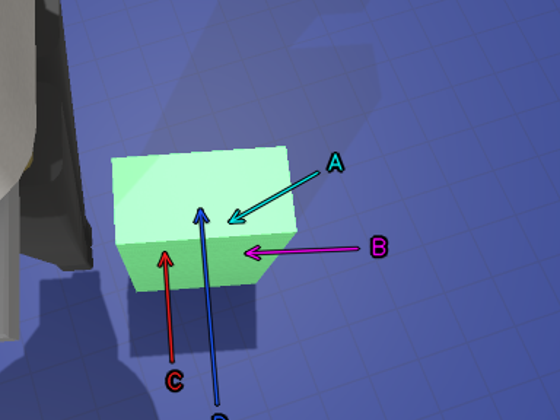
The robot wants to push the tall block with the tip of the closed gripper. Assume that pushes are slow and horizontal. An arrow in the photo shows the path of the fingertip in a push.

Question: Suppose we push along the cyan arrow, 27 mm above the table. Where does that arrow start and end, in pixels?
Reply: From (317, 172) to (230, 221)

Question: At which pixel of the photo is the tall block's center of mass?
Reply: (197, 232)

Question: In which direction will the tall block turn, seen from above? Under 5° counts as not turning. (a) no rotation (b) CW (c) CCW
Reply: a
